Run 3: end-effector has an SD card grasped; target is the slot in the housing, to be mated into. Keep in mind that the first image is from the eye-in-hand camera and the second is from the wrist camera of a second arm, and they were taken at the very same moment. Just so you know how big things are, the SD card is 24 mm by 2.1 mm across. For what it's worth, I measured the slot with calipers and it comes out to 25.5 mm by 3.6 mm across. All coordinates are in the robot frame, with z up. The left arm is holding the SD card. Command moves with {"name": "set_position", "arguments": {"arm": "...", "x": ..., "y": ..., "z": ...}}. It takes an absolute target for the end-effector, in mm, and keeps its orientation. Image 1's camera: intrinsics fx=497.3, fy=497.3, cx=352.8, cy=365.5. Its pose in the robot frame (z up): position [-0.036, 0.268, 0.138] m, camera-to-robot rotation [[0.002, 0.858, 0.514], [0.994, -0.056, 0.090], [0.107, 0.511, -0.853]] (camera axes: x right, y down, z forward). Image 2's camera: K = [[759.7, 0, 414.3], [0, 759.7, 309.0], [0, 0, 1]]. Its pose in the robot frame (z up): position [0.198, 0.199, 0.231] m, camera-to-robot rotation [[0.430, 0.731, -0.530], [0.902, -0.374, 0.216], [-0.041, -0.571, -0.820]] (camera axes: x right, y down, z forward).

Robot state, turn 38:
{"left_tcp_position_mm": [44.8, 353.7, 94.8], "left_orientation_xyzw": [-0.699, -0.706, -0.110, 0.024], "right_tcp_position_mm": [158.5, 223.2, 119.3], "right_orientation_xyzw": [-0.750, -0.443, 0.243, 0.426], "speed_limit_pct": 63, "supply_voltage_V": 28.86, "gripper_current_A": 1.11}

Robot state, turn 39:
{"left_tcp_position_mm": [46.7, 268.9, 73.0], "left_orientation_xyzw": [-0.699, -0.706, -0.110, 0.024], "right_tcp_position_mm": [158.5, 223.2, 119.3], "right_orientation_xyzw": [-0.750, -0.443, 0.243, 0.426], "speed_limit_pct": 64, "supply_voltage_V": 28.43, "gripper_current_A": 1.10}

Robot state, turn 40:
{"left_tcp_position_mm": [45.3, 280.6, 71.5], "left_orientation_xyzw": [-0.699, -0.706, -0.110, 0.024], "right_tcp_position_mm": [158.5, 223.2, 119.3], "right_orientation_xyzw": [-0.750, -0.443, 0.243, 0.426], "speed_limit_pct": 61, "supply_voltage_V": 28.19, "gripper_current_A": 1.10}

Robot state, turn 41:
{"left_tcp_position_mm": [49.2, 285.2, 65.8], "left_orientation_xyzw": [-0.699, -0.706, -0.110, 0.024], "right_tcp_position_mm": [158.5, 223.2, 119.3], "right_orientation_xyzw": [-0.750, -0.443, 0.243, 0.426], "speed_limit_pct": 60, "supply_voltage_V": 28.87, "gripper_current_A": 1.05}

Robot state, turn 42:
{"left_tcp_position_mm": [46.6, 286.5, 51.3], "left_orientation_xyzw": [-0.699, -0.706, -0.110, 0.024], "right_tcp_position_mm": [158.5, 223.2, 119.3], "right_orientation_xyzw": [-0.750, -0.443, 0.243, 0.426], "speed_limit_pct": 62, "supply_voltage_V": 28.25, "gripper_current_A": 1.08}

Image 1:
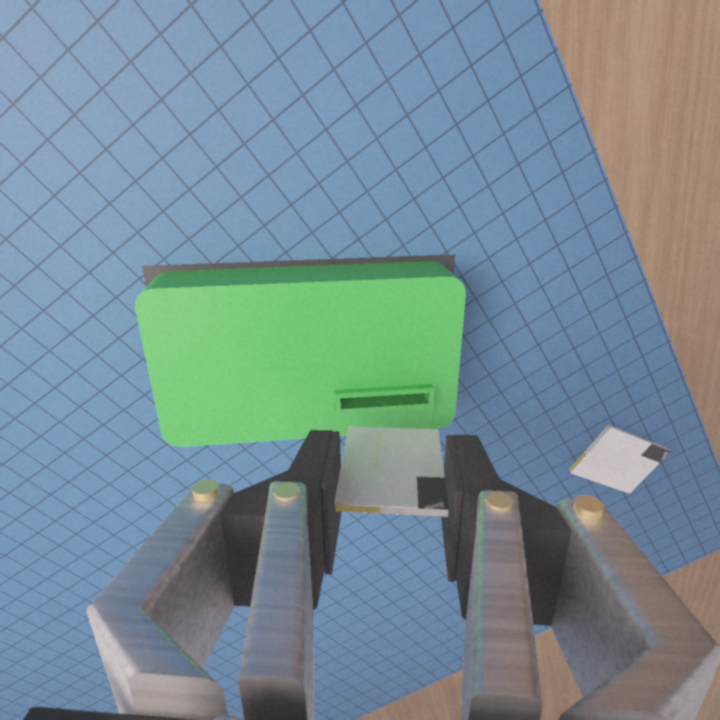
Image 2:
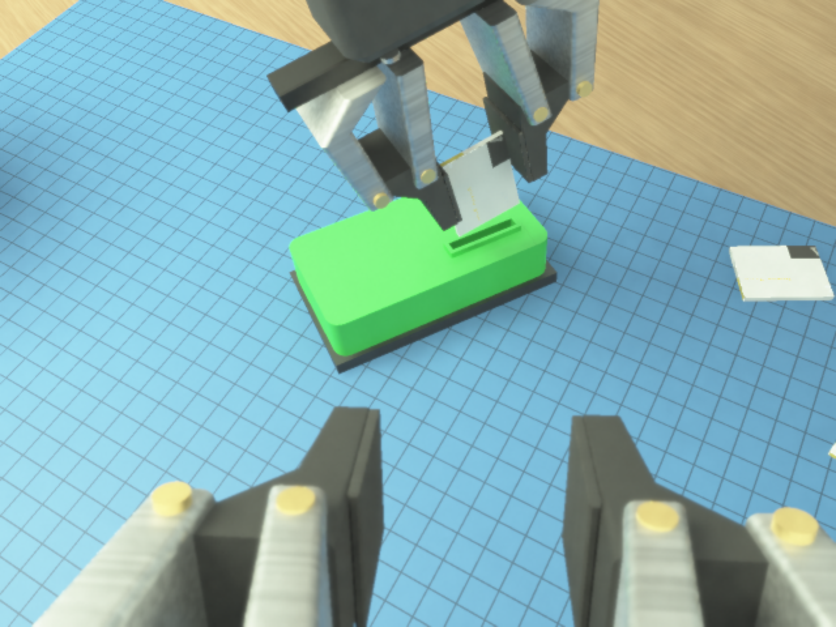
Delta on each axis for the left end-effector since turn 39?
[-0.1, 17.6, -21.7]
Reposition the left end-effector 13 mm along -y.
{"name": "set_position", "arguments": {"arm": "left", "x": 46.6, "y": 273.5, "z": 51.3}}
